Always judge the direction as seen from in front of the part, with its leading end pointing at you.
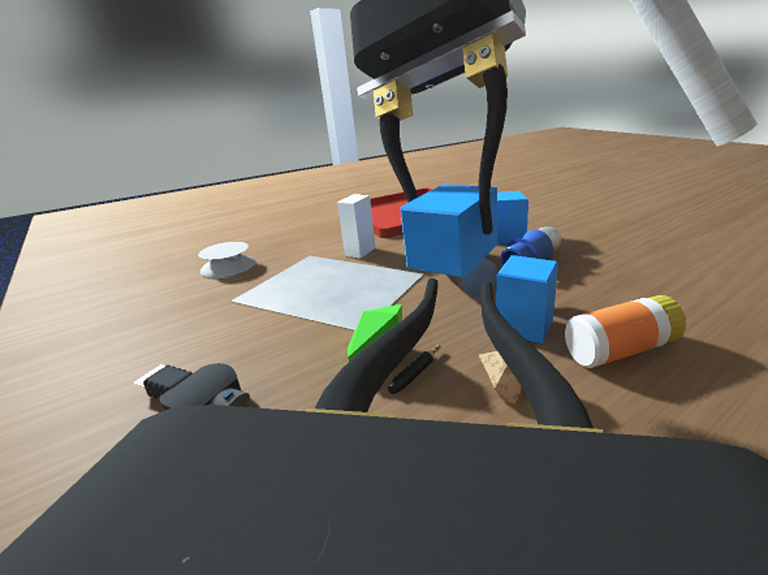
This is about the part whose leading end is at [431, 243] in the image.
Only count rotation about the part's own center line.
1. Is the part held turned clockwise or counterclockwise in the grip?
clockwise
